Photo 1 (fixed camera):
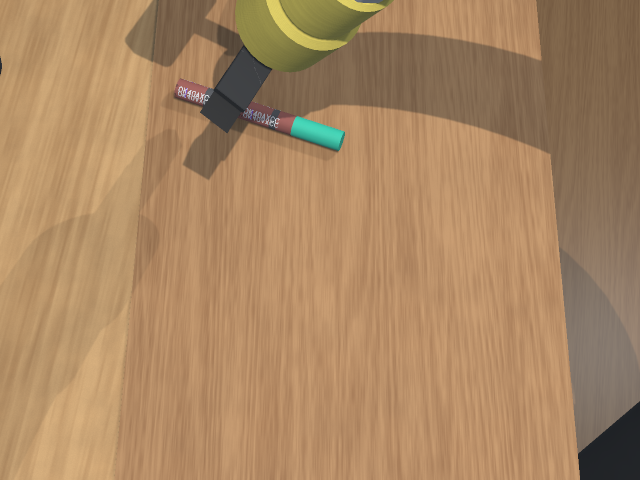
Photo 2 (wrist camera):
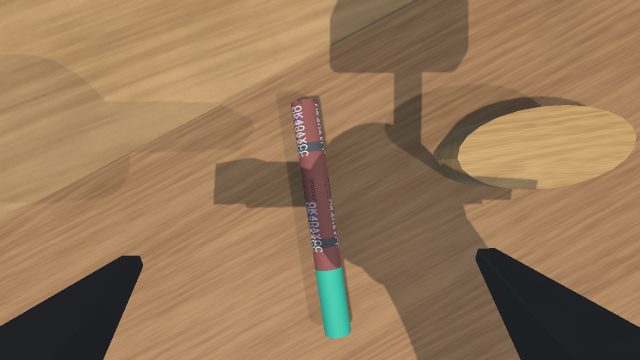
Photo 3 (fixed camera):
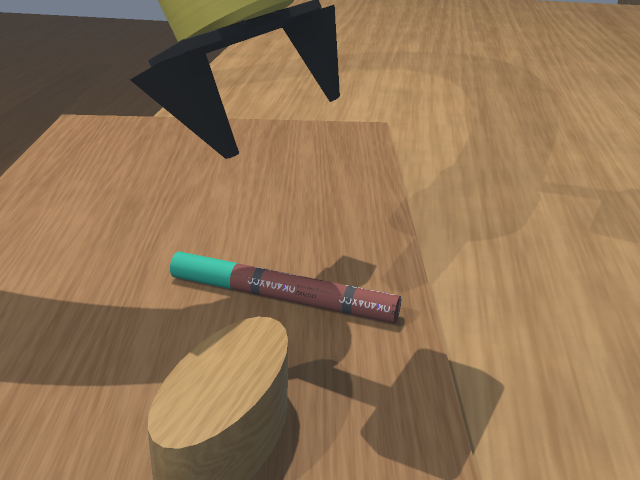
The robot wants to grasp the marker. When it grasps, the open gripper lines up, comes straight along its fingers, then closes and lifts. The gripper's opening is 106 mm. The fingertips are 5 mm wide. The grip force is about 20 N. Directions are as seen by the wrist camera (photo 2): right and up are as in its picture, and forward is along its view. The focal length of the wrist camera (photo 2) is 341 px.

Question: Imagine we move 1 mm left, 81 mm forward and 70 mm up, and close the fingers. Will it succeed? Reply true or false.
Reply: false

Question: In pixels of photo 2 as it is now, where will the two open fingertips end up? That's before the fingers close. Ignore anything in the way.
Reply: (216, 97) and (407, 96)

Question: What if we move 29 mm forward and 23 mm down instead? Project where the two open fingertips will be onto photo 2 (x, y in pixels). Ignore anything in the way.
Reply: (179, 301) and (443, 294)

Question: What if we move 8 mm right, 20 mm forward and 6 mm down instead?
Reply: (192, 263) and (474, 257)

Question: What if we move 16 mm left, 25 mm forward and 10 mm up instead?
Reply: (133, 219) and (406, 214)
